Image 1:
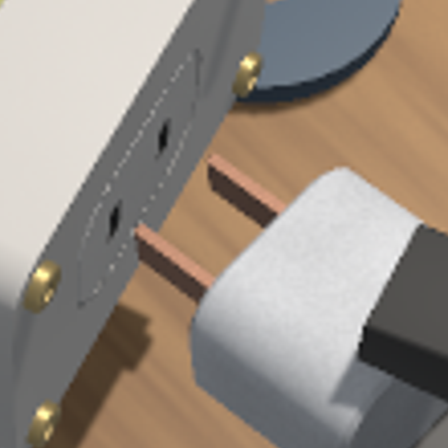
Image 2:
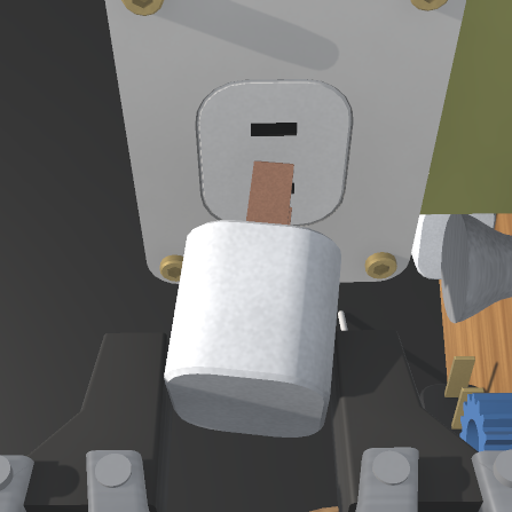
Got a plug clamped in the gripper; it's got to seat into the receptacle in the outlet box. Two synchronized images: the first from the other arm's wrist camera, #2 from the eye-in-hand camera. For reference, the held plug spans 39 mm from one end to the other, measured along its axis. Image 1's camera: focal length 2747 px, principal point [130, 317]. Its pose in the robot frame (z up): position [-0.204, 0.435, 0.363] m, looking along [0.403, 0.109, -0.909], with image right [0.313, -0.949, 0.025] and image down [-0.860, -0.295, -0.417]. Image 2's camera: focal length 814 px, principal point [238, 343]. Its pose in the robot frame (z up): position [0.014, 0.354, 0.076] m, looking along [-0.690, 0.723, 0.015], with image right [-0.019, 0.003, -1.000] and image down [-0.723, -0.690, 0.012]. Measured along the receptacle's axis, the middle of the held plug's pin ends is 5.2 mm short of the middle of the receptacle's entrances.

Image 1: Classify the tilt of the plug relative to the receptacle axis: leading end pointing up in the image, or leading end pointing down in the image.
up

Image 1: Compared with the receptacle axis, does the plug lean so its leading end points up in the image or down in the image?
up

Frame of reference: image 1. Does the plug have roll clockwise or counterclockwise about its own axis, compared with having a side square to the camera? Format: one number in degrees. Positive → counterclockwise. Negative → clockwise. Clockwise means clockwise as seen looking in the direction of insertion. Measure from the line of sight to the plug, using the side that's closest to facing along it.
-22

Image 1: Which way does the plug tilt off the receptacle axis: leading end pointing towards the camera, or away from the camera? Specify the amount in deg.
away, 13°

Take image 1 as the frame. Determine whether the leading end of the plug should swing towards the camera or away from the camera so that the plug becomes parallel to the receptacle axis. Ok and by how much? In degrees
towards, 13°

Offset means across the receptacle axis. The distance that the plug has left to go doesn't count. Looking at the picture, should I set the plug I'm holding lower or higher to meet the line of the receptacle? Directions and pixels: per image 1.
higher

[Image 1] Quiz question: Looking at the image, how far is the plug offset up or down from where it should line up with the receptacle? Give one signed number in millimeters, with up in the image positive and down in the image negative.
-1 mm

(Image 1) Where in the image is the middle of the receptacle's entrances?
[139, 179]

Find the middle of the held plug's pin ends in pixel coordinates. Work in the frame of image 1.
[174, 204]

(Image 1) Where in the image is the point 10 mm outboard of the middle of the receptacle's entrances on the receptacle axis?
[213, 214]

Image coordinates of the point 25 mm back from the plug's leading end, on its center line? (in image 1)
[334, 323]

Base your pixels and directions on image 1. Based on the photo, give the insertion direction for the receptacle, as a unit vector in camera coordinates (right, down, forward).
[-0.89, -0.43, 0.17]

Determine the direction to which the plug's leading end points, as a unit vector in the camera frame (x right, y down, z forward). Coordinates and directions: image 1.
[-0.73, -0.57, 0.38]

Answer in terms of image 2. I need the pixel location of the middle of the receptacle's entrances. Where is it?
[273, 160]

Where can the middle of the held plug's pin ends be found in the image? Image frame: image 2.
[274, 185]

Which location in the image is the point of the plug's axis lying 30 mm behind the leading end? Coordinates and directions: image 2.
[253, 354]

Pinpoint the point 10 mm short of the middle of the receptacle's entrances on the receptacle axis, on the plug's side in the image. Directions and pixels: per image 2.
[275, 201]

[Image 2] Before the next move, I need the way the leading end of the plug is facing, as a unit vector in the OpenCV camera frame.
[0.12, -0.92, 0.37]

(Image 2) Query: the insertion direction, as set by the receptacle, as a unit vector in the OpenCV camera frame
[0.00, -0.80, 0.60]

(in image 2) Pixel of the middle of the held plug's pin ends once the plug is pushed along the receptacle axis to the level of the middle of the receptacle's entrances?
[273, 164]

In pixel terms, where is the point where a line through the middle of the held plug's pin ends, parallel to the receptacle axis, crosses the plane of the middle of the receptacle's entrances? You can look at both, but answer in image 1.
[135, 185]

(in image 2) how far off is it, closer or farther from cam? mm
farther, 1 mm

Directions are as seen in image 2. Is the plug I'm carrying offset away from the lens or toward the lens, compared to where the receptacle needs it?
It's offset away from the lens.
